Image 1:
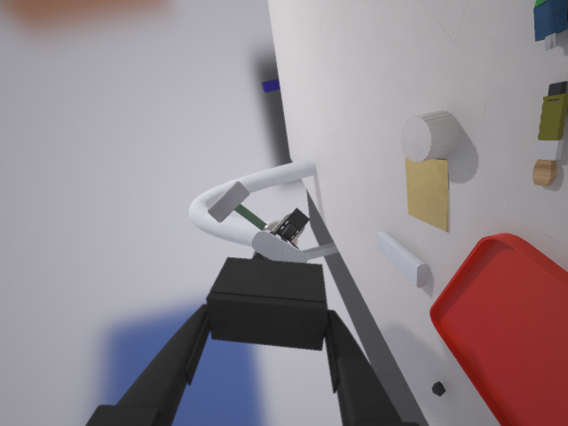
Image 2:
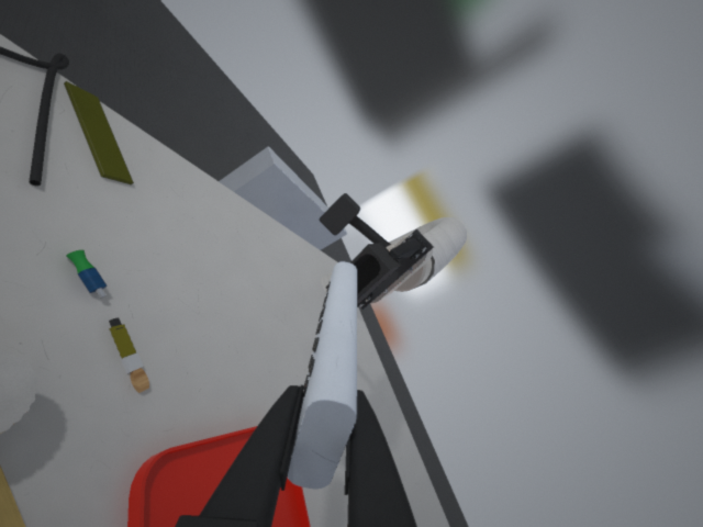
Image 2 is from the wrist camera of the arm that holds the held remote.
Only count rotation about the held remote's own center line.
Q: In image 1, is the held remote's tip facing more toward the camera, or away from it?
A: Toward
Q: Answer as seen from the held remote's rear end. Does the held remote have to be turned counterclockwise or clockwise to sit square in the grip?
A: Counterclockwise
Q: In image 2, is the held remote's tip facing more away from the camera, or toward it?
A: Away
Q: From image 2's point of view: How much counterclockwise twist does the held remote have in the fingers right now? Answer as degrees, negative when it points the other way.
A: -12
